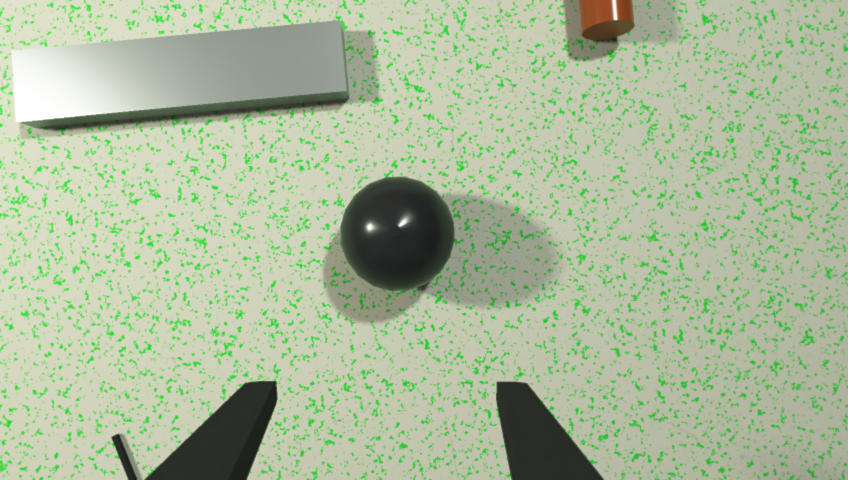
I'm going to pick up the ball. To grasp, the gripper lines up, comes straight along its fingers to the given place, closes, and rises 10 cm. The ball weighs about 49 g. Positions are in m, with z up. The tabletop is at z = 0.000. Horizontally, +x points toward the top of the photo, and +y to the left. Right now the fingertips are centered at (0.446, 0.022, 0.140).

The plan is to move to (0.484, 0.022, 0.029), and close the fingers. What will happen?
It's held firmly, and lifts cleanly.

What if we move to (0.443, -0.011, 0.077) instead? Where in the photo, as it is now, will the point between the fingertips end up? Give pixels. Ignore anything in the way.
(480, 363)

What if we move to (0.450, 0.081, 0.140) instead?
(174, 378)

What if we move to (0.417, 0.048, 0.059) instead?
(336, 417)

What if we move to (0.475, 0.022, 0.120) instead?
(390, 284)

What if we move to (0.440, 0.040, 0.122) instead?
(331, 399)

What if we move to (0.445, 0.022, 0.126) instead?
(389, 383)
